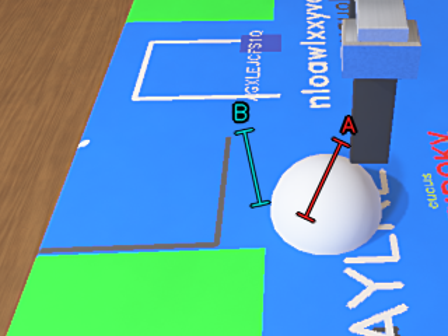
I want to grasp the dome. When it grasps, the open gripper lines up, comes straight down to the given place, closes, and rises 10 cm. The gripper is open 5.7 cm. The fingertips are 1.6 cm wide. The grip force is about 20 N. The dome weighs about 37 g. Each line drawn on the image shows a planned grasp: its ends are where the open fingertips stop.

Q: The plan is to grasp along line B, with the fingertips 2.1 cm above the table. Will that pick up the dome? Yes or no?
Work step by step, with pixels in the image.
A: Open fingertips: (244, 131) and (260, 204)
Way in: clear.
Between the pads: nothing. They close 0.6 cm to the side of it.
Answer: No
